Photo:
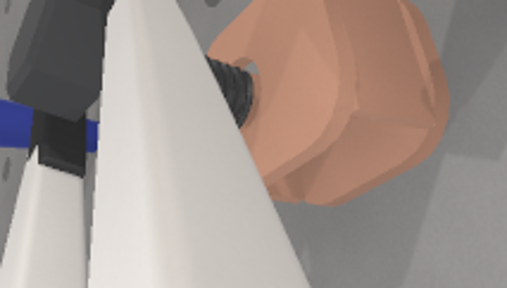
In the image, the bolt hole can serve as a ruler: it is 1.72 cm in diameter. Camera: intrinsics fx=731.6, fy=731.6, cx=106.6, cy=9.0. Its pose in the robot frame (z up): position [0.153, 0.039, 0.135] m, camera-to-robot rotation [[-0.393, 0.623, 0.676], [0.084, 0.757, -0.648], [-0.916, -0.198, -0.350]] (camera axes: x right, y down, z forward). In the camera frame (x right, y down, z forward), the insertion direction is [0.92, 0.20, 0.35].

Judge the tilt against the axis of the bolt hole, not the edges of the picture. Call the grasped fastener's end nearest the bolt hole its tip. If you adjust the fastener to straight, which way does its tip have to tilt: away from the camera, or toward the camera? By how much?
Away from the camera, 6 degrees

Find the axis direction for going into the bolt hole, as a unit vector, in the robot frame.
[0.00, 0.00, -1.00]

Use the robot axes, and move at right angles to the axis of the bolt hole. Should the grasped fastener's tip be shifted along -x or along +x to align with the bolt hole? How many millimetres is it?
1.2 mm +x

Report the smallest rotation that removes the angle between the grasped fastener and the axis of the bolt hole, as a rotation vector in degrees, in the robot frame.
[-11, 1, 0]

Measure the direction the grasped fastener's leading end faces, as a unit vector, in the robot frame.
[0.02, 0.19, -0.98]

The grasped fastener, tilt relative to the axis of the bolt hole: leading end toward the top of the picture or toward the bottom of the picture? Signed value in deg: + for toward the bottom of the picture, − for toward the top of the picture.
9

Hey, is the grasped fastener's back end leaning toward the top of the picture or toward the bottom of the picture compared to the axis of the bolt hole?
up

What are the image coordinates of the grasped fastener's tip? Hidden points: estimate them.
(235, 104)

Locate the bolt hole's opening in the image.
(238, 95)

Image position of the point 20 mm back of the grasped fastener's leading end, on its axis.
(152, 74)

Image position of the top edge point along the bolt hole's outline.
(245, 57)

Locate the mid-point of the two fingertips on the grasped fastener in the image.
(94, 27)

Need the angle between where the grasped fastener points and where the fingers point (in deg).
90

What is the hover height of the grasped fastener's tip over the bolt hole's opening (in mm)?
2.4

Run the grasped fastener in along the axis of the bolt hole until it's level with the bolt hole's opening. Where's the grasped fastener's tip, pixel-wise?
(245, 106)

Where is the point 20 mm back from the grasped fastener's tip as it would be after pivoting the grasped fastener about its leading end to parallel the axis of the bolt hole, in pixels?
(152, 90)

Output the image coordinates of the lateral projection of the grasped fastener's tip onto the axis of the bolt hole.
(229, 93)

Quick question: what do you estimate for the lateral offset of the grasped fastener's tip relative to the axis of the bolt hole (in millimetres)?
3.9
